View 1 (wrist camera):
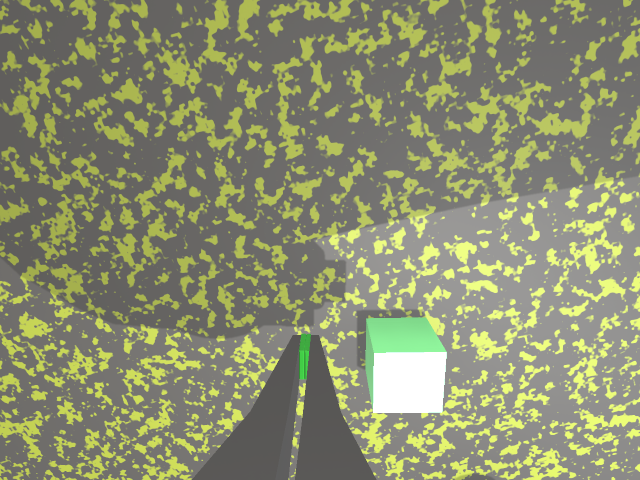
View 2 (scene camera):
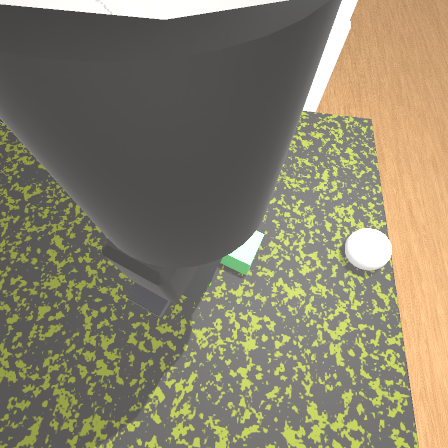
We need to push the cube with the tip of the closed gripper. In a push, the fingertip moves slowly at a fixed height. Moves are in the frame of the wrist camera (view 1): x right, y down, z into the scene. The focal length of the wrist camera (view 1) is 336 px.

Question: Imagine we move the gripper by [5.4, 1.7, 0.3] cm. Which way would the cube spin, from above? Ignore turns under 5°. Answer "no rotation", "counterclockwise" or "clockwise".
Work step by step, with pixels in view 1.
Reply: The push goes from [306, 346] to [410, 377].
In view 1, it goes mostly right.
The center of mass is at [401, 362]. Projected to the push's height, it's at [405, 373].
The push's line passes through the center of mass.
Pushing right, through the center of mass, slides it with almost no turn.
Answer: no rotation

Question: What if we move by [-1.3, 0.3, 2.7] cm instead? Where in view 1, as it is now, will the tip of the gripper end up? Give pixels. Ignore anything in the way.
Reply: [285, 336]

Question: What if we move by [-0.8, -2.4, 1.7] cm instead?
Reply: [292, 294]

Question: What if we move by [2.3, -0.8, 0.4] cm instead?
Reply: [351, 328]
